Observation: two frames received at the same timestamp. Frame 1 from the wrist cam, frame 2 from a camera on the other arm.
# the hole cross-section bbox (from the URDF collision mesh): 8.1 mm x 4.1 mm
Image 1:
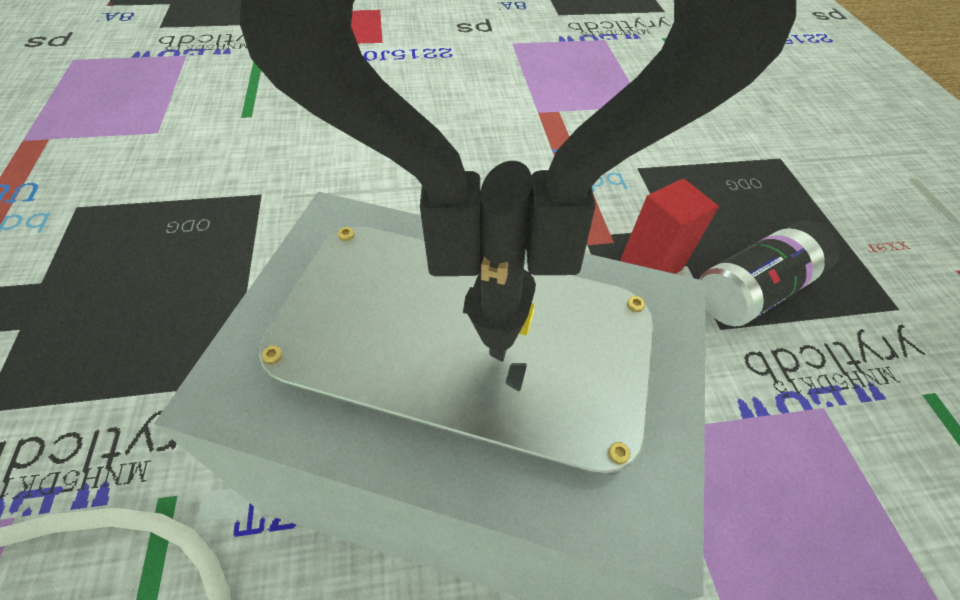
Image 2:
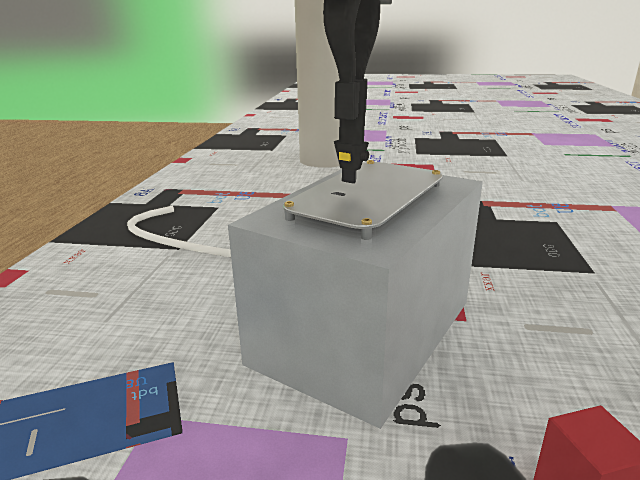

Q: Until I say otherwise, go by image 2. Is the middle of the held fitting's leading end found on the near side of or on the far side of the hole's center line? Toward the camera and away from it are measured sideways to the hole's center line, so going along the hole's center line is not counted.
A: far side

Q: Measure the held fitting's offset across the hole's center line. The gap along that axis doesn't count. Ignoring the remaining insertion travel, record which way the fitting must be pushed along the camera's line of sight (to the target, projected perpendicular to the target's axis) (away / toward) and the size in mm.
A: Toward, 3.1 mm

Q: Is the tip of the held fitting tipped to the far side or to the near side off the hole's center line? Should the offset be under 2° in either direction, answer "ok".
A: near side

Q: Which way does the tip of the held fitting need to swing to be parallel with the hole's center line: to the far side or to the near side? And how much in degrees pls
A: far side, 3°

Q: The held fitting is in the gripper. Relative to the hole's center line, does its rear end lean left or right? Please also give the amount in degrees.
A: right, 2°

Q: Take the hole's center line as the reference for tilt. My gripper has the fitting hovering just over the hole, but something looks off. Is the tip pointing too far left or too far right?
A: Too far left.

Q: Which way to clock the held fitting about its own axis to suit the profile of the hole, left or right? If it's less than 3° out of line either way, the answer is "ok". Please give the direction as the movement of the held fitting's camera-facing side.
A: ok

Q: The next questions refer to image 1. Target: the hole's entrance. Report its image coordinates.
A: (515, 375)

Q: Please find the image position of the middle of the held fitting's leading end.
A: (499, 347)

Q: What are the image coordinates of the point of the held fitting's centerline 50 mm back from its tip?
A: (506, 188)

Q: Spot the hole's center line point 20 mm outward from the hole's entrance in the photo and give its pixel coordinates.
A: (525, 331)

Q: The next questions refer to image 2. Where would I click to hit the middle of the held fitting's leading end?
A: (349, 181)

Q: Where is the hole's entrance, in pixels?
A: (339, 193)

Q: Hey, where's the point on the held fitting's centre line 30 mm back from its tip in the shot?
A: (351, 123)

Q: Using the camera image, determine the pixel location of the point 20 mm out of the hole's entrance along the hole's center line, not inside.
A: (339, 156)

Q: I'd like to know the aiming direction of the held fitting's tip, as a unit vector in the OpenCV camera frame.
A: [-0.01, 0.92, 0.38]

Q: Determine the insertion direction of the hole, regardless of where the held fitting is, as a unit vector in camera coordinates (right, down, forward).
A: [0.01, 0.91, 0.42]

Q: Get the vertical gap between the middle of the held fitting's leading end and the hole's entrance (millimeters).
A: 5.6 mm

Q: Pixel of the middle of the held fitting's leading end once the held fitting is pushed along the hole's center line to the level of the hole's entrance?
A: (349, 191)

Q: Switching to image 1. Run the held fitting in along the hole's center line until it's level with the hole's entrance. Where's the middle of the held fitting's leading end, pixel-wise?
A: (497, 358)

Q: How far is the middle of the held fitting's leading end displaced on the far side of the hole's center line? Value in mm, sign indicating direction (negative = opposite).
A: 3.7

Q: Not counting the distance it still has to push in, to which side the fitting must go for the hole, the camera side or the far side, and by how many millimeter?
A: To the camera side, 3.7 mm.
